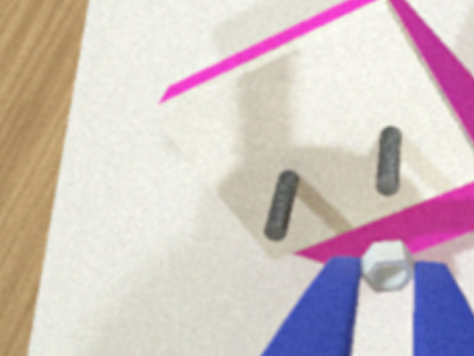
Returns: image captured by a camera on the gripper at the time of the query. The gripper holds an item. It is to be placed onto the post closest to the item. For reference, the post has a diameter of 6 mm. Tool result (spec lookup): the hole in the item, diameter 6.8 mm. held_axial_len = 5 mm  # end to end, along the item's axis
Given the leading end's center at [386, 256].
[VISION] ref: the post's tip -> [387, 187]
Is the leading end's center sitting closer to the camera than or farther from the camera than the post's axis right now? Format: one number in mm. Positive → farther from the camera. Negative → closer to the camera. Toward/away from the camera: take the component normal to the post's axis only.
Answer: -4.5

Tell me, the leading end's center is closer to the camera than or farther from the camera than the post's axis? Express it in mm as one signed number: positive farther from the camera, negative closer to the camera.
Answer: -4.5
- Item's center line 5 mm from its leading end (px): [389, 276]
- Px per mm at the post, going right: 4.1
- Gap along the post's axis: 27.9 mm
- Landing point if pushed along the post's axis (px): [391, 173]
